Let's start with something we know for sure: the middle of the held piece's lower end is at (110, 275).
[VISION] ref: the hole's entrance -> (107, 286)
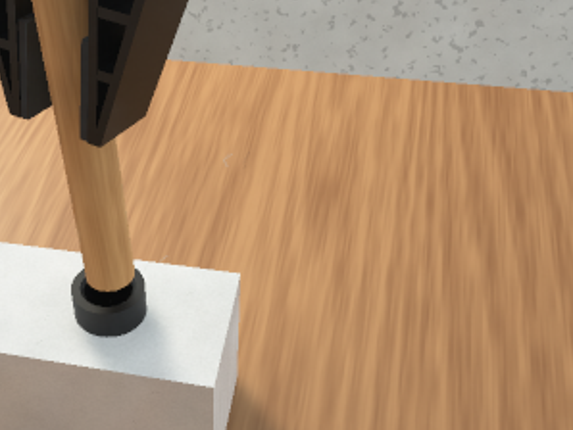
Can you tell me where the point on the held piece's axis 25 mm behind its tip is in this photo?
(97, 199)
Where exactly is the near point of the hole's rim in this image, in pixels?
(109, 304)
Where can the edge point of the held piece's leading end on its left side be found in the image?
(89, 279)
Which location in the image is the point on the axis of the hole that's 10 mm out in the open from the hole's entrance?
(104, 259)
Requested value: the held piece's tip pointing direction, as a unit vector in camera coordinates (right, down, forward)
[0.13, 0.72, 0.68]
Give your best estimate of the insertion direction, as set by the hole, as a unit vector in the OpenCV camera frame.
[0.09, 0.70, 0.70]
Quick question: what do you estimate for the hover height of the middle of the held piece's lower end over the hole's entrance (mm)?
5.7
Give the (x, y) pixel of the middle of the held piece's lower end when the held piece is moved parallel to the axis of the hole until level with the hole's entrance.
(112, 291)
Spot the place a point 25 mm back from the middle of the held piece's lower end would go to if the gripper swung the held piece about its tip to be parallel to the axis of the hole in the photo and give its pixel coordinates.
(102, 201)
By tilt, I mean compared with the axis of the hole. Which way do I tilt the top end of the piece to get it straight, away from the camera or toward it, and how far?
Toward the camera, 2 degrees
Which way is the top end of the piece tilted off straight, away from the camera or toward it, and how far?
Away from the camera, 2 degrees
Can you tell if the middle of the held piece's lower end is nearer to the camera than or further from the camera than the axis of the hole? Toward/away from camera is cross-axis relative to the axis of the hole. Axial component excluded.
nearer
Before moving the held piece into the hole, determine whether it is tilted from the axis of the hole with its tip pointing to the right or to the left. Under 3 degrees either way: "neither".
neither
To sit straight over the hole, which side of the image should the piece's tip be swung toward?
Left
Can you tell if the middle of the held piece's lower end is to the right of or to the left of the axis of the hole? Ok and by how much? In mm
1.0 mm right
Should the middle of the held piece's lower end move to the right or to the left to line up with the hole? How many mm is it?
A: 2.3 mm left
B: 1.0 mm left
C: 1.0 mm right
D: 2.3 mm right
B
